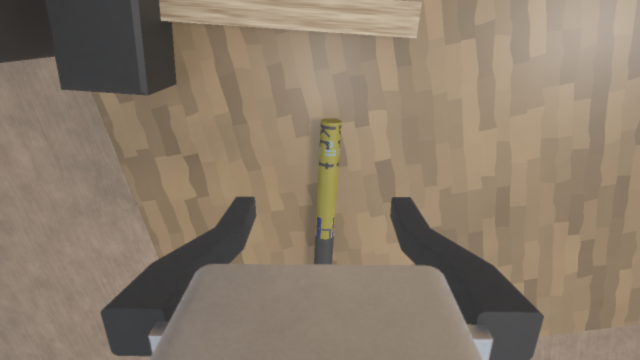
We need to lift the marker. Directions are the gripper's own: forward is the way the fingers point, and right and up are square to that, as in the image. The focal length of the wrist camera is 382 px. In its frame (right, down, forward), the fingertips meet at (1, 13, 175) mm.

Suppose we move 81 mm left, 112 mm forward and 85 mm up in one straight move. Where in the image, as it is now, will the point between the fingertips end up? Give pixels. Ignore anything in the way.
(200, 12)

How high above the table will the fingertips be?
26 mm

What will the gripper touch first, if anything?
The mallet

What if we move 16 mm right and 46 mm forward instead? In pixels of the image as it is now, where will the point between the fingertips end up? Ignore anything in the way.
(352, 171)

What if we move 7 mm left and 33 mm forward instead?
(310, 180)

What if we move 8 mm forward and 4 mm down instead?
(323, 207)

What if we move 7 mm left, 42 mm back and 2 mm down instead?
(302, 264)
